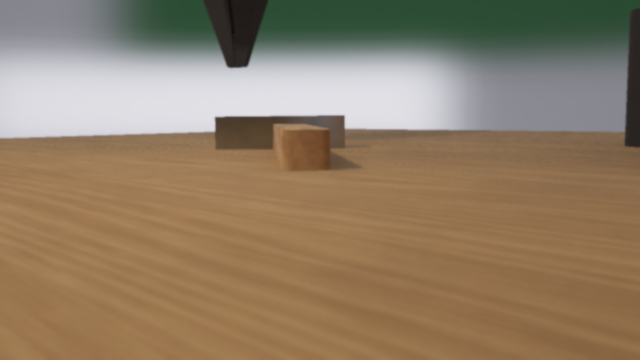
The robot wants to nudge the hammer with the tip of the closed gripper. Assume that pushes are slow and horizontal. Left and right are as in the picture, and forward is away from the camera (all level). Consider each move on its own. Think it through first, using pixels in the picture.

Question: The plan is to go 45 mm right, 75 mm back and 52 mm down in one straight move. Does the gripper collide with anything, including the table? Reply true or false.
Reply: Path of the gripper's tip: (237, 67) to (289, 133)
Height above the table: 63 mm to 11 mm
After 78 mm, a finger hits the hammer at (273, 116).
Answer: true

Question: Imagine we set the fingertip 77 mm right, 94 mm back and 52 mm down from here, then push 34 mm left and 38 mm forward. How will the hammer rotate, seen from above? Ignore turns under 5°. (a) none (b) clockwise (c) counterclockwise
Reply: Center of mass: (292, 132)
Path: (334, 133) to (286, 132)
Looking along the push, its line passes 10 mm right of the center of mass.
Pushing on the right turns it counterclockwise.
Answer: c
